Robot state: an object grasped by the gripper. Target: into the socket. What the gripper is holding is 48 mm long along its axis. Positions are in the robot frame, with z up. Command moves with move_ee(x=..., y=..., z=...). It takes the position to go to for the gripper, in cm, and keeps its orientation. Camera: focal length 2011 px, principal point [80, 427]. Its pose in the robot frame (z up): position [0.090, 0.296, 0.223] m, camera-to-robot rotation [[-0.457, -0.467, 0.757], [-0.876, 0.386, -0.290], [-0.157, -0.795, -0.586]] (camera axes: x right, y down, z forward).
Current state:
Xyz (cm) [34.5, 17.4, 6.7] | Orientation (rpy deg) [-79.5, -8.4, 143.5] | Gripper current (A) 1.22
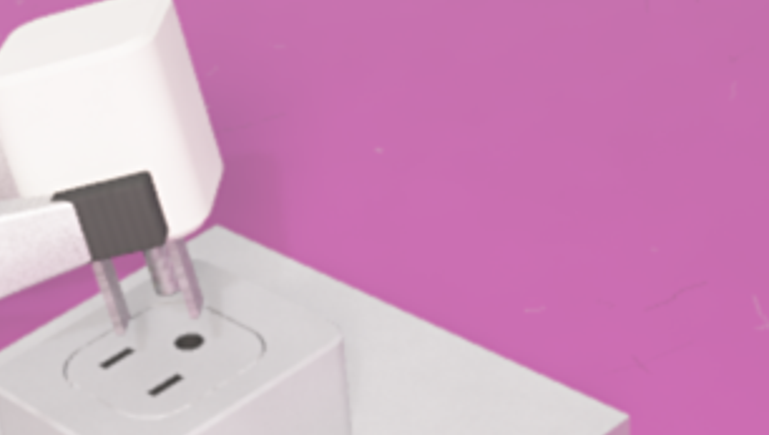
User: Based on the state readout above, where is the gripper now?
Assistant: [34.5, 17.4, 6.7]

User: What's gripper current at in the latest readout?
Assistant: 1.22 A

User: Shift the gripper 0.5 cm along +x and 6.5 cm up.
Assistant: move_ee(x=35.0, y=17.4, z=13.2)

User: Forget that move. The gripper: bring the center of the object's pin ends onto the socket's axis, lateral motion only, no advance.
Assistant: move_ee(x=34.8, y=17.4, z=6.7)
